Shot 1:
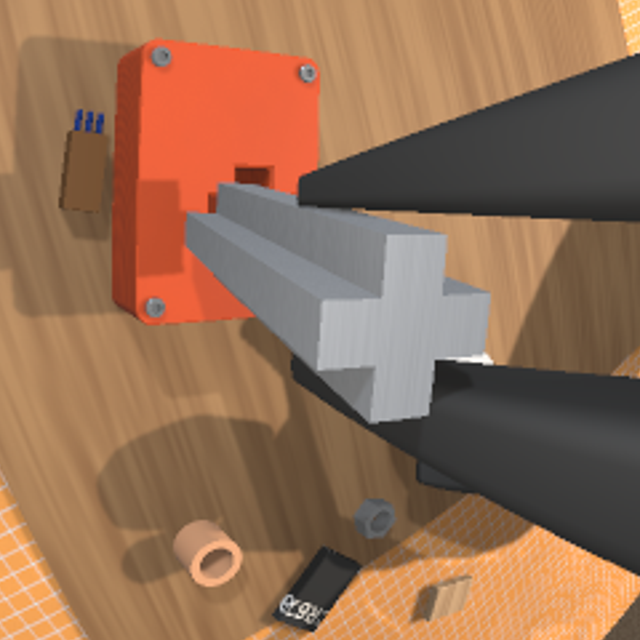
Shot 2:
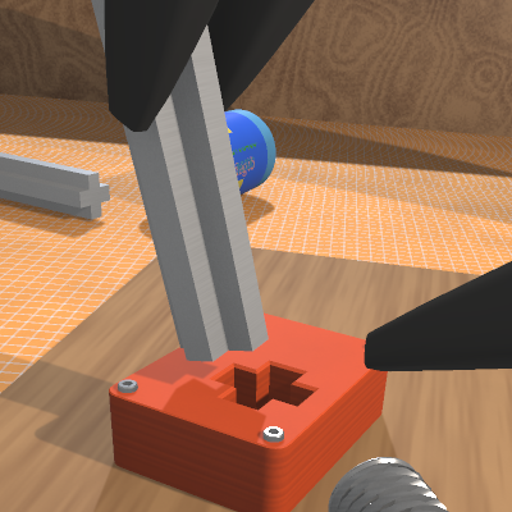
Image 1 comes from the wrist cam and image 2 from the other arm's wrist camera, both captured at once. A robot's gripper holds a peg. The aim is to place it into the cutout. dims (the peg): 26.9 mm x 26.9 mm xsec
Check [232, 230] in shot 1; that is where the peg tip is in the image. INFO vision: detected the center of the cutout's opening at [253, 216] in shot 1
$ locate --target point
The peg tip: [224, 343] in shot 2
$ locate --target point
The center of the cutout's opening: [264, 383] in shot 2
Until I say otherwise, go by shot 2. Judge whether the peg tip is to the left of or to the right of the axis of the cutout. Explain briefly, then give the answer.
Tip at [224, 343], cutout at [264, 383]
Gap along the axis ≈ 11.4 mm
Pushed straight in, it lands at [223, 376]
Its miss has a component of 40.7 px to the left
Scale that way ≈ 3.17 px/mm
Offset = 40.7 / 3.17 = 12.8 mm
Answer: left

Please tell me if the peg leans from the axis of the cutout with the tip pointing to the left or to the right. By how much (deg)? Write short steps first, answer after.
Tip at [224, 343]
50 mm back along its center line: [186, 175]
If it were straight, that would be at [226, 175]
The difference has a component of 40.7 px to the left
At about 3.65 px/mm, that's 40.7 / 3.65 = 11.2 mm
Its back end leans asin(11.2 / 50) = 13° that way, so its tip points to the right
Answer: 13° right

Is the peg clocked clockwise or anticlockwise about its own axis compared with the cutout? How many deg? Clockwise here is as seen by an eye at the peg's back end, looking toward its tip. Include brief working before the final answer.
Across its tip, its midline runs from [189, 342] to [260, 345]
Matched to the cutout, that would run from [189, 342] to [260, 345]
So it's rolled about 0°
Answer: 0°

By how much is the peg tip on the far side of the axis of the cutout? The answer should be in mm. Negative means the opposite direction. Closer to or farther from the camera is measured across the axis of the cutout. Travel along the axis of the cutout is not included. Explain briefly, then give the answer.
Shot 2: tip at [224, 343], cutout at [264, 383]
Shot 1: tip at [232, 230], cutout at [253, 216]
Let g be the gap along the axis, d the offset away from shot 2's camera, and s the offset to the right in shot 2
s ≈ -12.8 mm
In shot 2 it looks 11.7 mm out along the axis: 0.89 g + 0.45 d + 0.01 s = 11.7
In shot 1 it looks 4.7 mm across the axis (down is positive): -0.8 d - 0.6 s = 4.7
Solving: g = 11.4 mm, d = 3.7 mm
Answer: +3.7

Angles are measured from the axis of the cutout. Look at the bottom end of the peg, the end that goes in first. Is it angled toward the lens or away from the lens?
toward
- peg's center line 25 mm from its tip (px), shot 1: [255, 243]
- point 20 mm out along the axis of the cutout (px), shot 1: [286, 220]
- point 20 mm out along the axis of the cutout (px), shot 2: [266, 324]
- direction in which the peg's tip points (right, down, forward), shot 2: [0.16, 0.87, 0.47]
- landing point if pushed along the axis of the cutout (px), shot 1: [215, 227]
